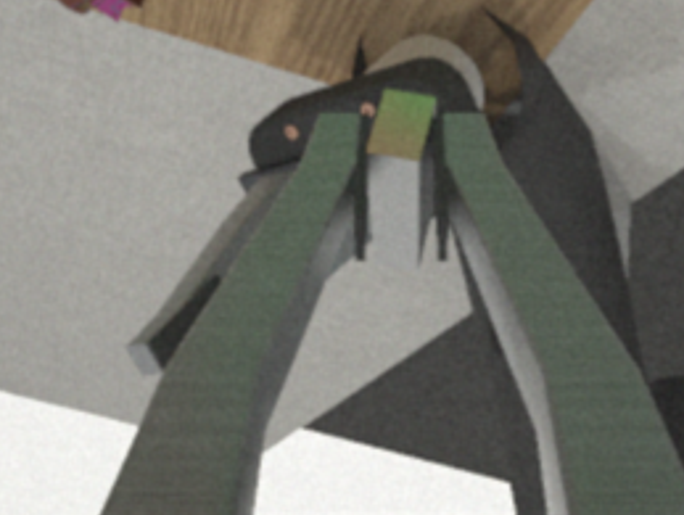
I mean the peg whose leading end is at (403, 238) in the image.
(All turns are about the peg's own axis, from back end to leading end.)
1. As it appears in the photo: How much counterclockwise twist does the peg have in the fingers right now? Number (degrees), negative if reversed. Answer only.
-13
